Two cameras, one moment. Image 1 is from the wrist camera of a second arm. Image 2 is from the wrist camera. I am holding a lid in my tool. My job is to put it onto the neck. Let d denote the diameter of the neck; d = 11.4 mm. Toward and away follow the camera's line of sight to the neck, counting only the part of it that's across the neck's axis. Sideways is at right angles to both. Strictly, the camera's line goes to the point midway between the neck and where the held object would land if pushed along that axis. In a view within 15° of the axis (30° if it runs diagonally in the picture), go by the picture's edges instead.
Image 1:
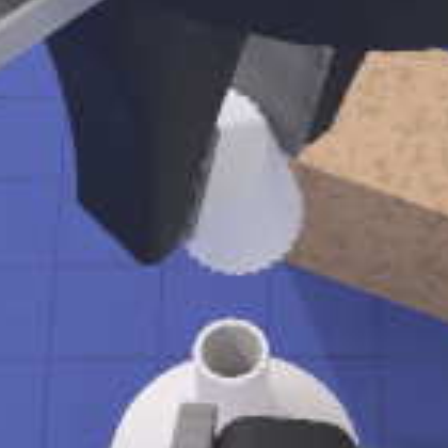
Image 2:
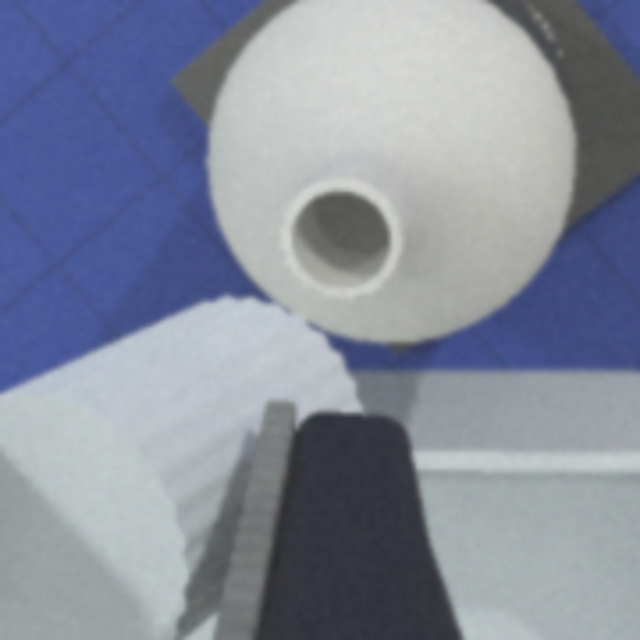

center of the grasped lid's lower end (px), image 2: (250, 419)
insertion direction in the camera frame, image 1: [-0.01, 0.59, 0.81]
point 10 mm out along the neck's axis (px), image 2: (324, 266)
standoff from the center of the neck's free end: 39.8 mm
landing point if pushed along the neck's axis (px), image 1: (245, 364)
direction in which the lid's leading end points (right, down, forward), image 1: [0.19, 0.39, 0.90]
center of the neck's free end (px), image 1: (231, 350)

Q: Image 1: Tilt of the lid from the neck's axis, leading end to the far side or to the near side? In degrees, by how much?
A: far side, 12°

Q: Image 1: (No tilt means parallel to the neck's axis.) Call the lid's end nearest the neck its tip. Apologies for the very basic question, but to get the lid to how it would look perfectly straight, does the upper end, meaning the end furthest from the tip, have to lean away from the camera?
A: Yes
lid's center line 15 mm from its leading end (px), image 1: (216, 171)
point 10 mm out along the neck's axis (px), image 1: (229, 316)
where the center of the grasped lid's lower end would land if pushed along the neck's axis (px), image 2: (335, 273)
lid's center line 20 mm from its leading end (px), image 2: (79, 526)
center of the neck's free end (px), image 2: (341, 239)

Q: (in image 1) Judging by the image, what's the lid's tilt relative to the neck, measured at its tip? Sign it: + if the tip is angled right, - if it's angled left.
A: 12°

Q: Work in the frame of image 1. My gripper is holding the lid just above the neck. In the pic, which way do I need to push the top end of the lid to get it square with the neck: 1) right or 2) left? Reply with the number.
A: 1
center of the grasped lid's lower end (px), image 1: (241, 215)

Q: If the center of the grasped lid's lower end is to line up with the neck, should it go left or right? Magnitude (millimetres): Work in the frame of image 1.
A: left, 2.0 mm

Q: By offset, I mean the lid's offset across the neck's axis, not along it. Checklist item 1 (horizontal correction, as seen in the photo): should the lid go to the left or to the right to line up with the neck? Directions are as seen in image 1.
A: Left

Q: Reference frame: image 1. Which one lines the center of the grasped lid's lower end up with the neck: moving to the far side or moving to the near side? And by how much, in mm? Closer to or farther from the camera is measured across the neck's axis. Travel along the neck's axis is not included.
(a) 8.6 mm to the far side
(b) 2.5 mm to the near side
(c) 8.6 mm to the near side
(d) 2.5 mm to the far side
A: d

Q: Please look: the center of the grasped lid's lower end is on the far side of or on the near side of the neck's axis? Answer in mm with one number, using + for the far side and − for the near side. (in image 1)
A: -2.5
